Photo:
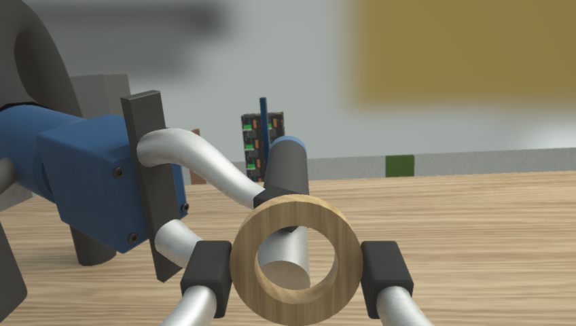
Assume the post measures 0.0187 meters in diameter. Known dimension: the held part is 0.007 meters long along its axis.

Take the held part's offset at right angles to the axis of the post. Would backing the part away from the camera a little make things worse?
No

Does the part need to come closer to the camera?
No.

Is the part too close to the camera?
Yes.

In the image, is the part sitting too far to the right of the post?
Yes

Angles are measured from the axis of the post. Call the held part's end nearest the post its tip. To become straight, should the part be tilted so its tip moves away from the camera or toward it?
It should be tilted so its tip moves toward the camera.

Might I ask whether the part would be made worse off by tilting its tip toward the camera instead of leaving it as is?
No
